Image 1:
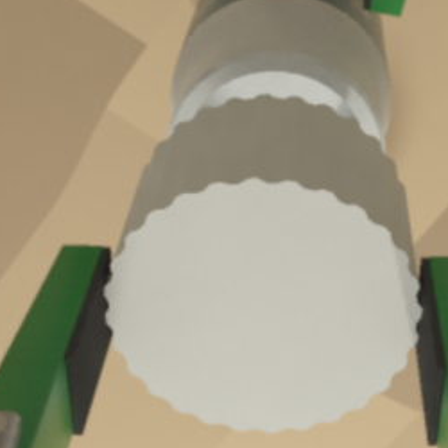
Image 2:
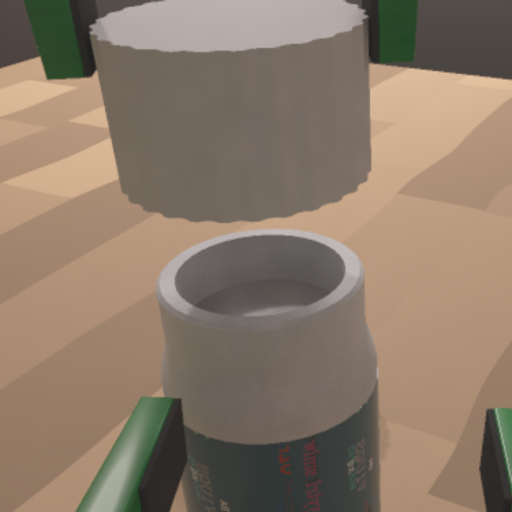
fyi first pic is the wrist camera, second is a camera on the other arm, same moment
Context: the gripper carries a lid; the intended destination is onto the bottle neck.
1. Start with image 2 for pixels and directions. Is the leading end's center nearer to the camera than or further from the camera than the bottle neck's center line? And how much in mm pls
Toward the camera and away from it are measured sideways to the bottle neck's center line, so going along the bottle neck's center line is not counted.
Further, 1 mm
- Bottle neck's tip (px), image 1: (275, 154)
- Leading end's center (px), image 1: (272, 216)
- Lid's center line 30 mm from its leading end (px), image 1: (263, 311)
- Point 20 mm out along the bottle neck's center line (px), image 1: (271, 202)
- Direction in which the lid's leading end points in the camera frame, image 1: [0.00, -0.48, 0.88]
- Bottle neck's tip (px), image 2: (260, 271)
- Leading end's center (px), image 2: (248, 170)
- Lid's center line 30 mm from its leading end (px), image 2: (231, 24)
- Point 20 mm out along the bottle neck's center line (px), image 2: (252, 190)
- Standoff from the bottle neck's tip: 24 mm
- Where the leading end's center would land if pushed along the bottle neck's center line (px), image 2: (258, 270)
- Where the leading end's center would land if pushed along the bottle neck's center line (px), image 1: (277, 157)

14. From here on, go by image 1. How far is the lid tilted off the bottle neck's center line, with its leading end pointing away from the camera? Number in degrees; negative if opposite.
0

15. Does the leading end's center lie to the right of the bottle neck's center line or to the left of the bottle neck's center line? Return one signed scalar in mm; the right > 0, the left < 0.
1
